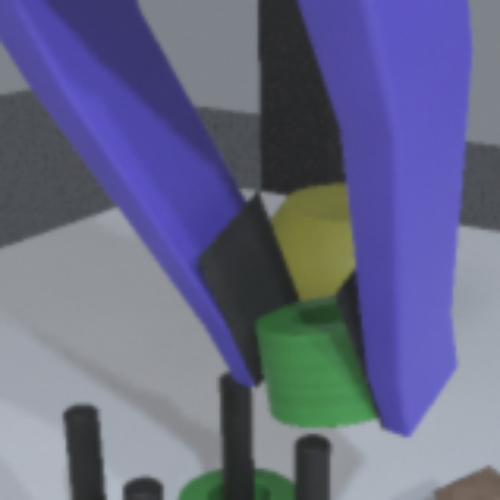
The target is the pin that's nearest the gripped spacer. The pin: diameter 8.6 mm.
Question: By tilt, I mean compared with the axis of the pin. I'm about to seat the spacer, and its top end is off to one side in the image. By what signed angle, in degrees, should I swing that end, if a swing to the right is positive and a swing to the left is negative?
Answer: 8°
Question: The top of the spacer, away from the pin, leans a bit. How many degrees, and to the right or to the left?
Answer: 8° to the left
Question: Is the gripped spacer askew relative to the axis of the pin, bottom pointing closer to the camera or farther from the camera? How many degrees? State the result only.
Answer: 7 degrees closer
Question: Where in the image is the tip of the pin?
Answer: (312, 441)
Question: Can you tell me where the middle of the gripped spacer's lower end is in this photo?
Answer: (341, 401)
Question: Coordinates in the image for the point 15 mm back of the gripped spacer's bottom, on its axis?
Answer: (332, 338)
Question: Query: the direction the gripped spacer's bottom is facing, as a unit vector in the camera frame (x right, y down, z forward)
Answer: [0.13, 0.95, 0.29]
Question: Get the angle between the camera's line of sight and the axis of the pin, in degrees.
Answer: 62
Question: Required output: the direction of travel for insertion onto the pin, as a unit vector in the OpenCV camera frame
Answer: [-0.01, 0.91, 0.41]
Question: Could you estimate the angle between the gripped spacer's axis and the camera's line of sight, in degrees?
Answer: 71
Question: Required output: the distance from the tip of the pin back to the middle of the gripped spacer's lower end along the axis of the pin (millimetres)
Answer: 10.9
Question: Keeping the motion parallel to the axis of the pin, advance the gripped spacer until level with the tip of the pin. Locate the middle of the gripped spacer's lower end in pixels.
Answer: (341, 444)
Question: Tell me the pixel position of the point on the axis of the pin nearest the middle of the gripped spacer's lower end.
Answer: (312, 398)
